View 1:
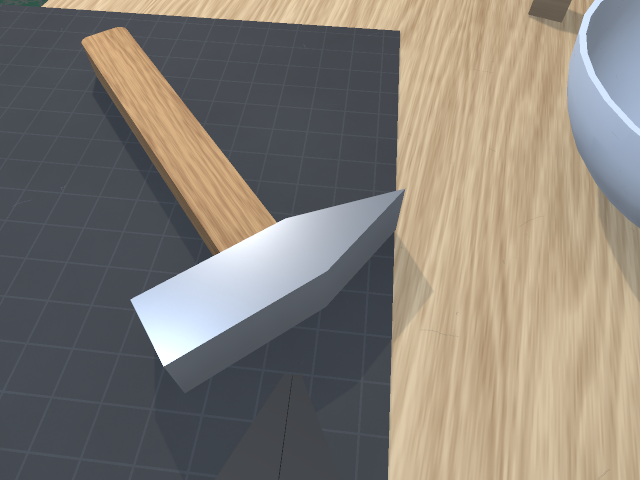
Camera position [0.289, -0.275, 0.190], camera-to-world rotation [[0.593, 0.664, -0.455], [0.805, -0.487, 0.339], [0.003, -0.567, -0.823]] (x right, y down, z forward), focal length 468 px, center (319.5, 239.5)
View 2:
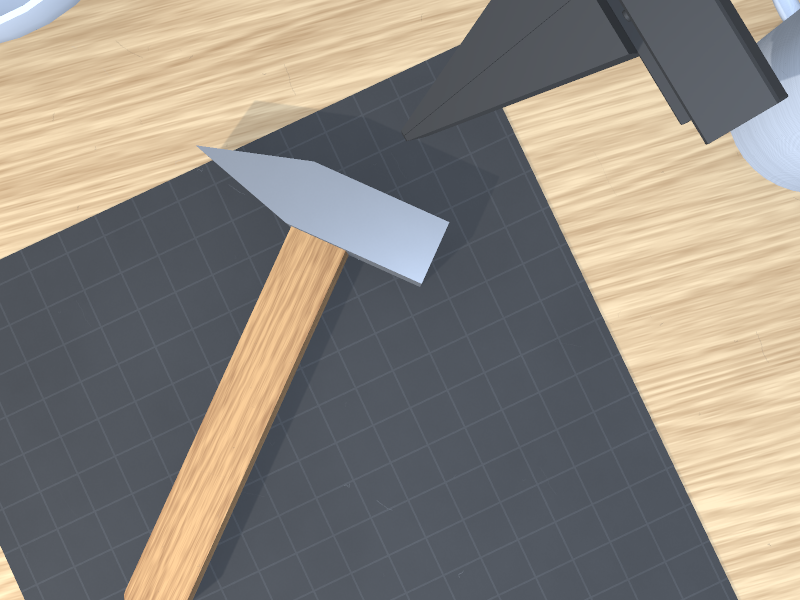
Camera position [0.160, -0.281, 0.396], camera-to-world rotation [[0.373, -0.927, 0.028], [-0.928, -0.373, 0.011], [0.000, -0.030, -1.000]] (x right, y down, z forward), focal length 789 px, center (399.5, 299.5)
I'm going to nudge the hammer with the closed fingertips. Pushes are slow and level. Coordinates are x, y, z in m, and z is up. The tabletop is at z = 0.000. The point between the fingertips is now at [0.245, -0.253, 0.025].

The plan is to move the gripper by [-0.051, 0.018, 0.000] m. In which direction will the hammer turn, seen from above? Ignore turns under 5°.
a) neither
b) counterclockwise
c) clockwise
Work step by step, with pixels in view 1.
The push goes from [293, 393] to [258, 266].
In view 1, it goes mostly up.
The center of mass is at [255, 268]. Projected to the push's height, it's at [252, 256].
The push's line passes through the center of mass.
Pushing up, through the center of mass, slides it with almost no turn.
Answer: a

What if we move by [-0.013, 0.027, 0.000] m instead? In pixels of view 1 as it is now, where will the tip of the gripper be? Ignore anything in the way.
[330, 323]
